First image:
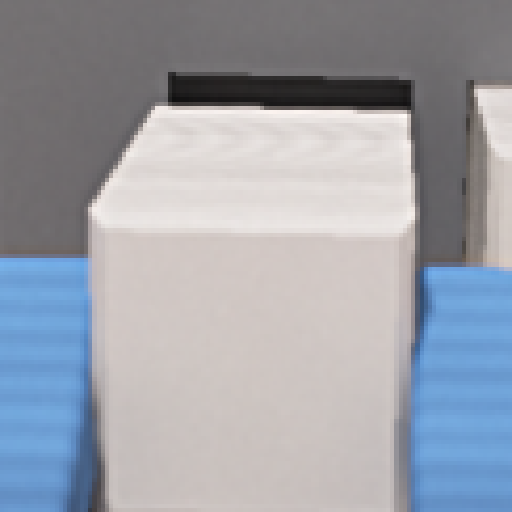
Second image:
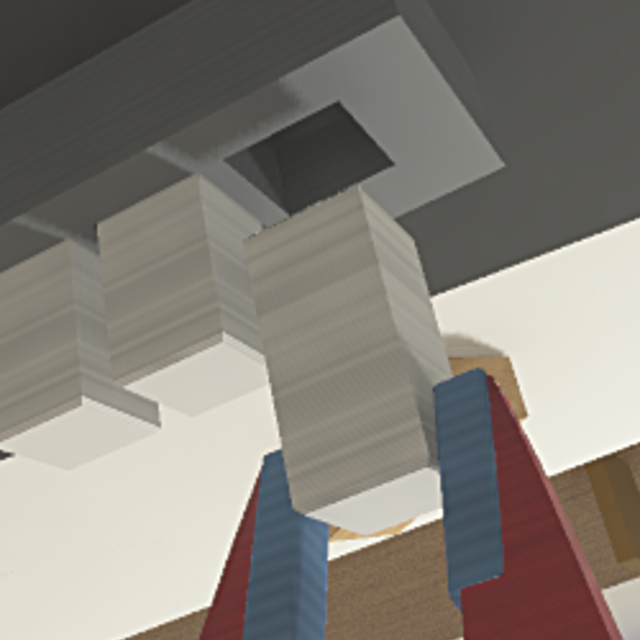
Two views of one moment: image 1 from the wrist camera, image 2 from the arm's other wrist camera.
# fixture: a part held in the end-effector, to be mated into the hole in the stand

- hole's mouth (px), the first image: (289, 198)
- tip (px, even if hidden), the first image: (282, 231)
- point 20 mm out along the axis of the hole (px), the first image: (278, 249)
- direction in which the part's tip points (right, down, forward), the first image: [-0.03, -0.28, 0.96]
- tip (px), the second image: (329, 235)
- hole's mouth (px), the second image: (312, 162)
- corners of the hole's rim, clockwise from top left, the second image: (222, 159), (338, 100), (396, 164), (289, 216)
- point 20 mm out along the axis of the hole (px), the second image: (338, 269)
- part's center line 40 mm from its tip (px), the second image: (390, 487)
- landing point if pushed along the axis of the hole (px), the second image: (312, 162)
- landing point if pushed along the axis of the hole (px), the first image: (289, 197)
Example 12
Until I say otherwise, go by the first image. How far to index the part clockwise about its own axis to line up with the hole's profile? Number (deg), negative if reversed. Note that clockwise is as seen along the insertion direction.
0
